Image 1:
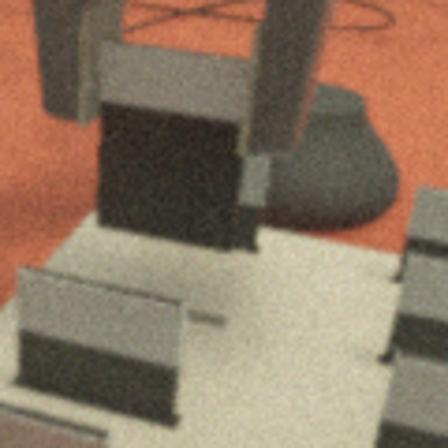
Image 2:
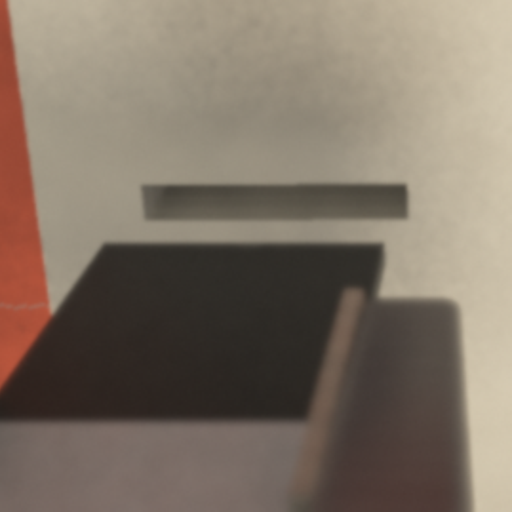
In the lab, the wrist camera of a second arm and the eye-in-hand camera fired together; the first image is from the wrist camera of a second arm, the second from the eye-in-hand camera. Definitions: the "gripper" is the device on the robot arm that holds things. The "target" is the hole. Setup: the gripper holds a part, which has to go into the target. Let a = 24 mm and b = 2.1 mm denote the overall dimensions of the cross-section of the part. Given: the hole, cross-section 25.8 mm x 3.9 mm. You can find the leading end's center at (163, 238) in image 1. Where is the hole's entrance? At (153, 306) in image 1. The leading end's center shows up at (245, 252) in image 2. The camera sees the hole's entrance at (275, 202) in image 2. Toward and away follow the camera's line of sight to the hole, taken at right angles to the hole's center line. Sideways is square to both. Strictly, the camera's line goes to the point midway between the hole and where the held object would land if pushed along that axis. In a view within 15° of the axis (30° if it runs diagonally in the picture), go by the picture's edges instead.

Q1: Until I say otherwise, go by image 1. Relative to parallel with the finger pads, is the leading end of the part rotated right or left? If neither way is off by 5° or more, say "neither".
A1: neither

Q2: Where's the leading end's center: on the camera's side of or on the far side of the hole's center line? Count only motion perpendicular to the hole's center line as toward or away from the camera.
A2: far side

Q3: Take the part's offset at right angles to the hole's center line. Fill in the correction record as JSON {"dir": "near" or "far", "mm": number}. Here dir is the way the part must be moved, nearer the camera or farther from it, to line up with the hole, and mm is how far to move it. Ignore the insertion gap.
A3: {"dir": "near", "mm": 1.8}
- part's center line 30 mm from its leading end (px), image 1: (177, 62)
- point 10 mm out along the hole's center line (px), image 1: (158, 255)
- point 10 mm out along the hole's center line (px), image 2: (251, 257)
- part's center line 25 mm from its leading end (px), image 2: (148, 462)
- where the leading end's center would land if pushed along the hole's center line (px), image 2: (275, 184)
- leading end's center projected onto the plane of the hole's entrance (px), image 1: (157, 301)
